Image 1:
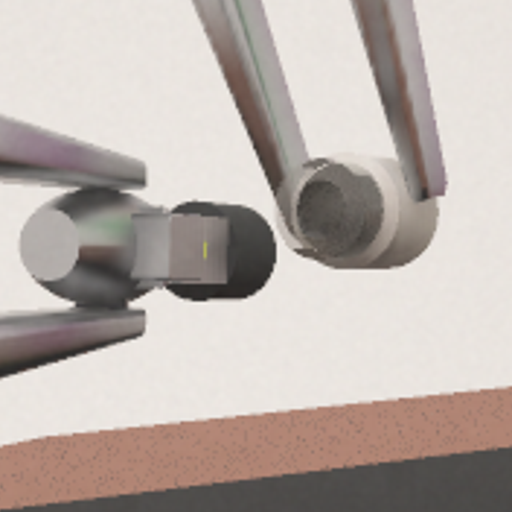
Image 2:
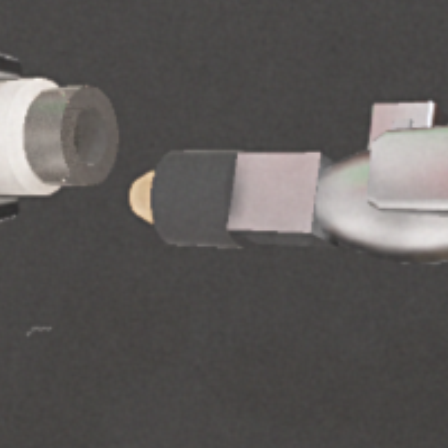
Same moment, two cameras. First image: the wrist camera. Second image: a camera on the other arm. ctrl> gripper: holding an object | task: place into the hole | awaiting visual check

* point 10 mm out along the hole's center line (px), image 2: (148, 134)
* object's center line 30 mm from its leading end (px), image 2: (333, 201)
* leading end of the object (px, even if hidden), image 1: (255, 253)
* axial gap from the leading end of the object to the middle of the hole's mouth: 5.9 mm
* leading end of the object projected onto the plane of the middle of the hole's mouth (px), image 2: (106, 196)

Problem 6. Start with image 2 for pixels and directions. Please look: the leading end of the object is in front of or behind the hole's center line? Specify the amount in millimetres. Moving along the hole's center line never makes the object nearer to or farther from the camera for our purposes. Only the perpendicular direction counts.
behind, 4.2 mm

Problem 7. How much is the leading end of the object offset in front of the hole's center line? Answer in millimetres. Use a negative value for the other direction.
-4.2
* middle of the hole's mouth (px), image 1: (319, 209)
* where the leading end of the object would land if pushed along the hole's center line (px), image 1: (273, 253)
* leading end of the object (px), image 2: (139, 196)
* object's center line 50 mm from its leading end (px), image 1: (52, 245)
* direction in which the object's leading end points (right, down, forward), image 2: [-0.76, -0.01, 0.65]
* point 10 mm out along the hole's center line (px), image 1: (289, 207)
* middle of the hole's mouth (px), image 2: (90, 135)
